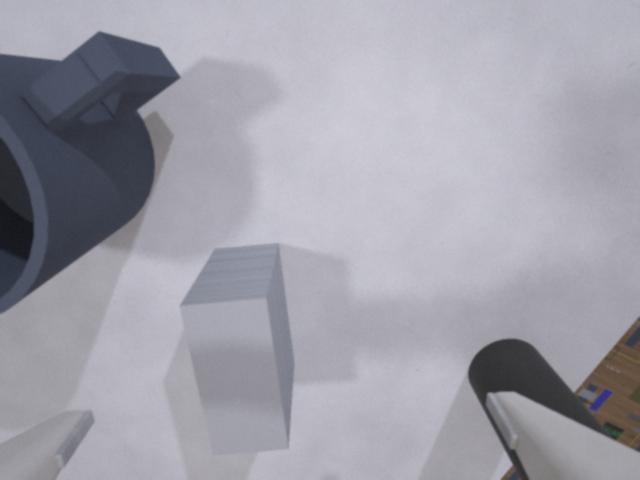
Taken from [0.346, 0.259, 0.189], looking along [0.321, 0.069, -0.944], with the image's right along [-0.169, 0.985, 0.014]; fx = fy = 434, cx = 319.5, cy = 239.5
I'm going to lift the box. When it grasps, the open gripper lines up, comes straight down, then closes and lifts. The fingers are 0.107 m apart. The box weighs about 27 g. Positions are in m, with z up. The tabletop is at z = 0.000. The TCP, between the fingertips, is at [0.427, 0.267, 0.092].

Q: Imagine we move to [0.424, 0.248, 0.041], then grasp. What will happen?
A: It's held firmly, and lifts cleanly.

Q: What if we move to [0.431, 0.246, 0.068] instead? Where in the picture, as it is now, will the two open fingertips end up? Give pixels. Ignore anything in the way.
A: [63, 364] and [393, 349]

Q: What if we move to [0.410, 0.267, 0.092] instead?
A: [94, 361] and [505, 344]

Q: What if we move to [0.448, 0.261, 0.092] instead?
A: [72, 470] and [445, 454]

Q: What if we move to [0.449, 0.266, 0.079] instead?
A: [111, 441] and [449, 427]

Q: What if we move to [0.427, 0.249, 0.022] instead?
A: [130, 292] and [384, 282]

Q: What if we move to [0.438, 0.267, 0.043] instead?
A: [154, 346] and [430, 334]
